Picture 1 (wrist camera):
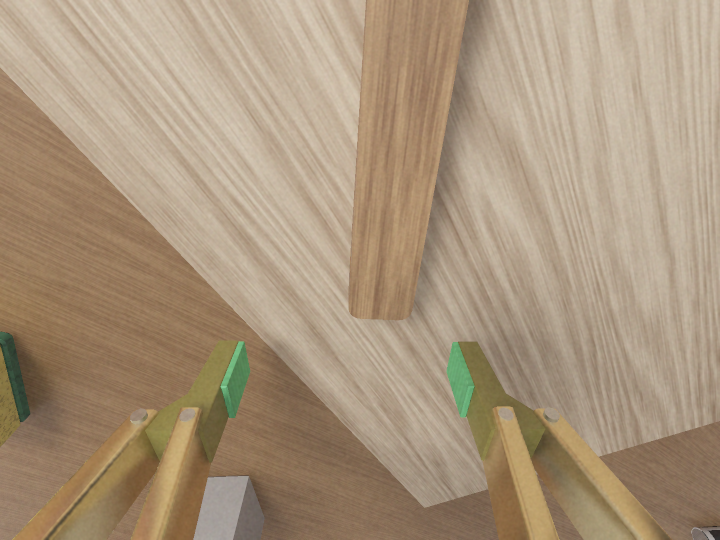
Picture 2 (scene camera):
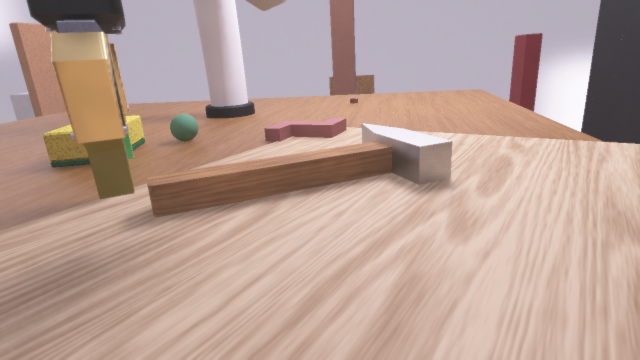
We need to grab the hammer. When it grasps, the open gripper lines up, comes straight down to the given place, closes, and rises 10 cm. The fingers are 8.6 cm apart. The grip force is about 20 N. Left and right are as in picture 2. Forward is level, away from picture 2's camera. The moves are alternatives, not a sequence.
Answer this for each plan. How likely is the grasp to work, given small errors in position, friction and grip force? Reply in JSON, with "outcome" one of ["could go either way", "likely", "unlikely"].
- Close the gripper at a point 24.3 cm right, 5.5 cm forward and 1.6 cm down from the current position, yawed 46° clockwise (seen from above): {"outcome": "unlikely"}
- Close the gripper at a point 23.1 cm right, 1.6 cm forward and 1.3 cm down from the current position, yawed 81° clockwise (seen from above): {"outcome": "unlikely"}
